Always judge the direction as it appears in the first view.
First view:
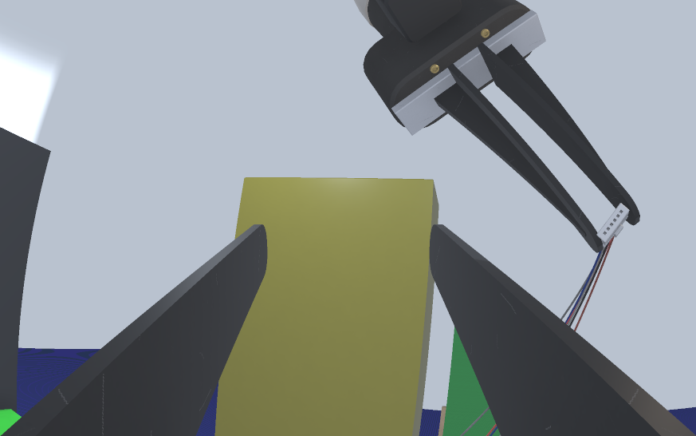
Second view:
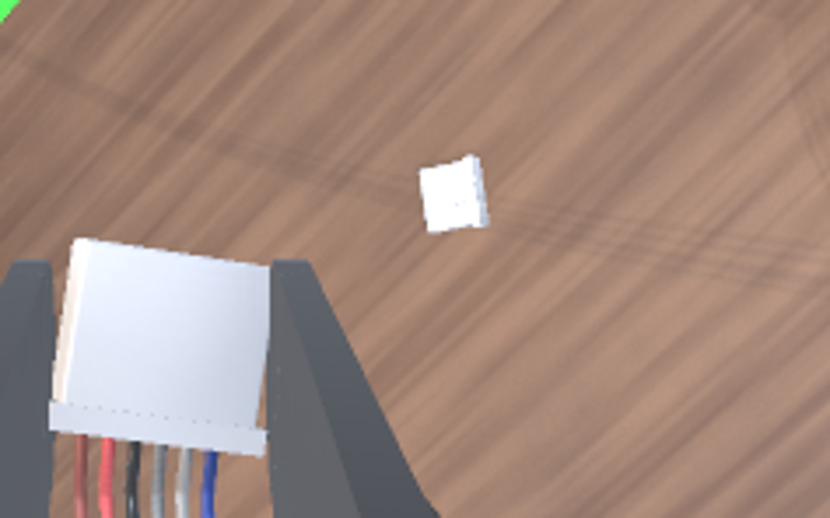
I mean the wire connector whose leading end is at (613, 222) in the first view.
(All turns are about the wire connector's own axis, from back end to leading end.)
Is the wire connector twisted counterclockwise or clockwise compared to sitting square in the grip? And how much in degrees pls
14.8 degrees counterclockwise
